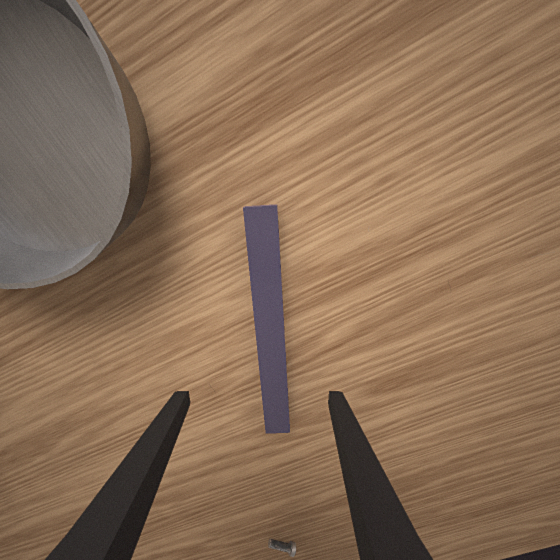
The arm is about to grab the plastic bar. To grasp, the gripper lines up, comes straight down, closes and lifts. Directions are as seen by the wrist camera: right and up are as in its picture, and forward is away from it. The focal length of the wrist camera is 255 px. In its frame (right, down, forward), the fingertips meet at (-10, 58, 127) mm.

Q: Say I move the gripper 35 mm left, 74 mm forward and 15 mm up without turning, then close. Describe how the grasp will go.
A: A finger hits the plastic bar on the way in.

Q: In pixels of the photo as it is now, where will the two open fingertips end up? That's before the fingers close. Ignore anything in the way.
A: (178, 334) and (266, 334)
